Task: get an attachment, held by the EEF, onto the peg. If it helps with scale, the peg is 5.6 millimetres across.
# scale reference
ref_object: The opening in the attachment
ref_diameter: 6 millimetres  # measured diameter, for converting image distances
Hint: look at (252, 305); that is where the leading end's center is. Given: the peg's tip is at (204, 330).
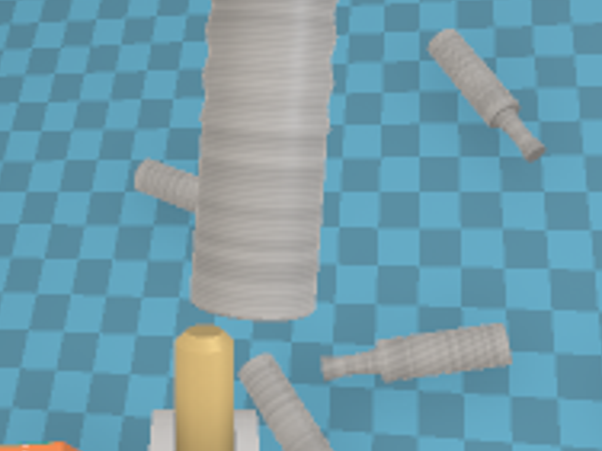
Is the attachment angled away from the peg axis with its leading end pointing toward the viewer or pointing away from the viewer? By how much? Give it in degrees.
toward, 5°
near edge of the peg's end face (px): (204, 337)
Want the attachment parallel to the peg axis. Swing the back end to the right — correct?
no
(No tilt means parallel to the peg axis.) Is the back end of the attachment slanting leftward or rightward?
It slants rightward.
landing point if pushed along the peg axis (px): (252, 313)
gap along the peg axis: 1 mm
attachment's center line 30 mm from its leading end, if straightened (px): (253, 1)
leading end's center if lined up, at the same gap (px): (204, 322)
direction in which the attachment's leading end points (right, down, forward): [-0.07, 1.00, 0.02]
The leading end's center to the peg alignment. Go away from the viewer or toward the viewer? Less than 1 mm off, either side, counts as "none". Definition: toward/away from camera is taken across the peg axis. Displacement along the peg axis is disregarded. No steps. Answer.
toward
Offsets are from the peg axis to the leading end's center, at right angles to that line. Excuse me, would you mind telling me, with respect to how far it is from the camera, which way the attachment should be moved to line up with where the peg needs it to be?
Nearer the camera
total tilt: 6°
